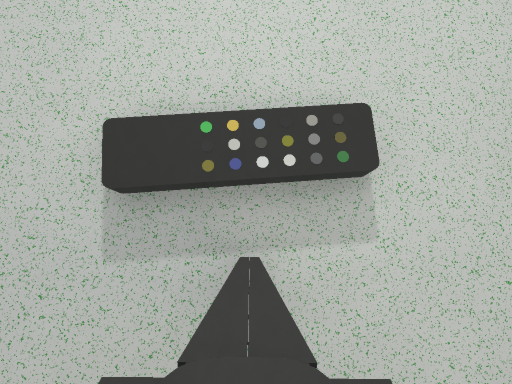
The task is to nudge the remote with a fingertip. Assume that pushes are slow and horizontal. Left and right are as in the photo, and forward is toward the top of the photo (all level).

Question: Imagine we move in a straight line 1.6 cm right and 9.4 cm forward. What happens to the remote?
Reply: It slides, and turns counterclockwise by about 30° (seen from above).

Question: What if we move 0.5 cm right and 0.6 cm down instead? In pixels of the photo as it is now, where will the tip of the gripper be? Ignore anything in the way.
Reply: (257, 264)
